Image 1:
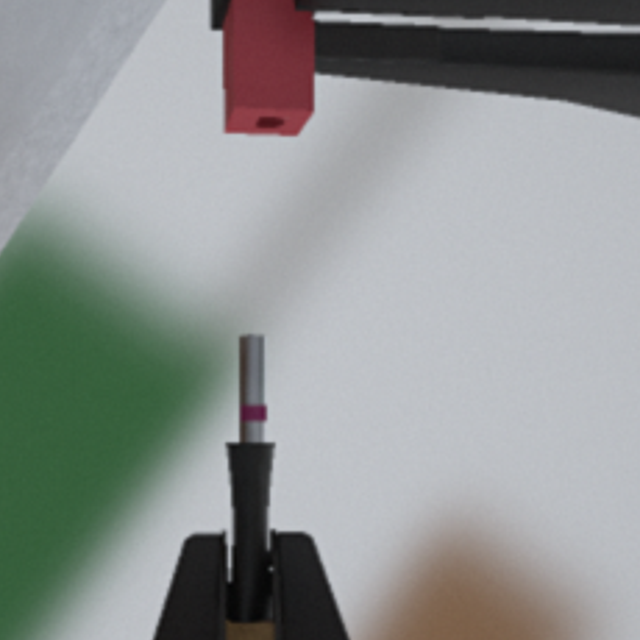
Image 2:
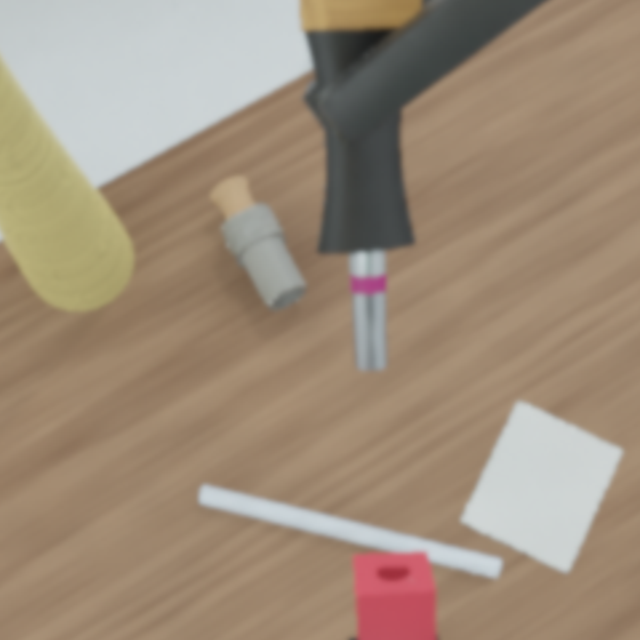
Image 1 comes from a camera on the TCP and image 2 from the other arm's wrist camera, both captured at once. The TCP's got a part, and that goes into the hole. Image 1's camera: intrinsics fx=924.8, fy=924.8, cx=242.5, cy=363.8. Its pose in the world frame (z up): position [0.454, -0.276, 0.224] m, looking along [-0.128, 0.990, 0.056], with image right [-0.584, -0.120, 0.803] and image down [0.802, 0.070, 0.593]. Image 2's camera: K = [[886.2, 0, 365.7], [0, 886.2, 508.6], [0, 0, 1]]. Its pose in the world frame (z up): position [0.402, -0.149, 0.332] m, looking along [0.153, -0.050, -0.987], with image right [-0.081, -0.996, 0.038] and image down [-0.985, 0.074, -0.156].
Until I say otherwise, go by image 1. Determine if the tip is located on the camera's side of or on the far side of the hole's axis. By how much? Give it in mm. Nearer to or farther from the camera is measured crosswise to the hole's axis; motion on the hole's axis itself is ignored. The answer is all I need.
Far side, 1 mm
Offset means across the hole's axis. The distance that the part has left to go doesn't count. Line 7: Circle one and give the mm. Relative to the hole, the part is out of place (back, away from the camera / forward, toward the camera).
Back, away from the camera, 1 mm
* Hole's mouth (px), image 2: [392, 572]
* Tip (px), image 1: [251, 336]
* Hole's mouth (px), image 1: [267, 122]
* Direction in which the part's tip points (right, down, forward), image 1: [0.00, -1.00, 0.08]
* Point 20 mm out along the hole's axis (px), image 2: [388, 433]
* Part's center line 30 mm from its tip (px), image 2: [361, 90]
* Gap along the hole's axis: 28 mm
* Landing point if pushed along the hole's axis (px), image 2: [379, 564]
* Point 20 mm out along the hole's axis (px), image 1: [269, 273]
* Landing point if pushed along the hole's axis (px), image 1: [249, 125]
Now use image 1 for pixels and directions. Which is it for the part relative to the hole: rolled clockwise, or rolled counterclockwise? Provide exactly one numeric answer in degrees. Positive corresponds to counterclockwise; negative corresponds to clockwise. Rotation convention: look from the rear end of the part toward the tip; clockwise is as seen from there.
20.4
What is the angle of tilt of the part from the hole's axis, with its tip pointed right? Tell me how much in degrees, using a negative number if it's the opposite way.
0.6
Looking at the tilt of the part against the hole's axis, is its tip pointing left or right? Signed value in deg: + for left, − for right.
-0.6
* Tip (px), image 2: [371, 365]
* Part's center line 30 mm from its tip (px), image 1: [250, 568]
